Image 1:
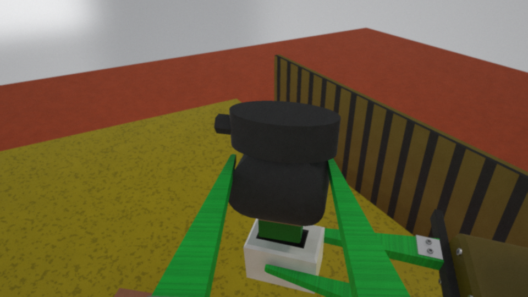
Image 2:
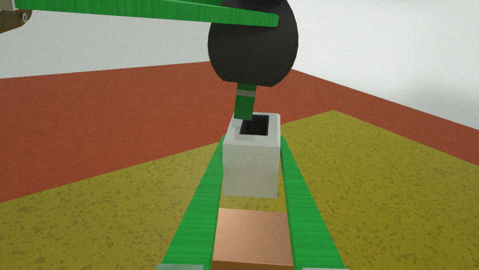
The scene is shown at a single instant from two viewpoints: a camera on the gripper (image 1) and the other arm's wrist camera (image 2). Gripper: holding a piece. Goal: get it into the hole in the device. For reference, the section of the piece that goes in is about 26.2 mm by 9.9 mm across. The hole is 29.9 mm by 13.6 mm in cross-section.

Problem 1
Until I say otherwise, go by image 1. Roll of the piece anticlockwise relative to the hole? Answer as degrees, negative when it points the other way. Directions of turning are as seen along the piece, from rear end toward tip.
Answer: 4

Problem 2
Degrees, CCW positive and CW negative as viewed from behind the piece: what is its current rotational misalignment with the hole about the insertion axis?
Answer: 4°

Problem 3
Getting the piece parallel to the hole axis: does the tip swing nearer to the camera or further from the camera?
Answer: Further

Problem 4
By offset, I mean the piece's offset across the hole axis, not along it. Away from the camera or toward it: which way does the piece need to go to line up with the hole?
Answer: away

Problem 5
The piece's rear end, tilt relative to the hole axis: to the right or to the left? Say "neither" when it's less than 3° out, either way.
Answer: neither

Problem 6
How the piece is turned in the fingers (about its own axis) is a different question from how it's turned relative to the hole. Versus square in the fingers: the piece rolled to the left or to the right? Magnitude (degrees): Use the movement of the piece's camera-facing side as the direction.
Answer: Left, 11°
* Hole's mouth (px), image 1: (282, 234)
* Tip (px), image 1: (280, 234)
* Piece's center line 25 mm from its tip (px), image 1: (281, 203)
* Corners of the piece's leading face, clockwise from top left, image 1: (263, 226), (301, 232), (299, 243), (259, 236)
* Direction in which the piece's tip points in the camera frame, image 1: [0.00, 0.87, 0.50]
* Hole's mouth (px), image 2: (255, 124)
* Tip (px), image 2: (243, 111)
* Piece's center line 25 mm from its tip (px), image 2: (248, 68)
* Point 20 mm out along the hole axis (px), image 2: (256, 90)
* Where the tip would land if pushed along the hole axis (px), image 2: (242, 123)
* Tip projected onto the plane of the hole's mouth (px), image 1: (280, 242)

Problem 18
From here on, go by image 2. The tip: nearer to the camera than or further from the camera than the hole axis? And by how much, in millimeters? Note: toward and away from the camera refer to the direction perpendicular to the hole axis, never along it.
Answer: Nearer, 0.3 mm

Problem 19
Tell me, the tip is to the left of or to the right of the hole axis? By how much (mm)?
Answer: Left, 7.2 mm

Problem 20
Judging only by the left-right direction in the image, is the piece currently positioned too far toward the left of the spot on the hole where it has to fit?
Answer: Yes
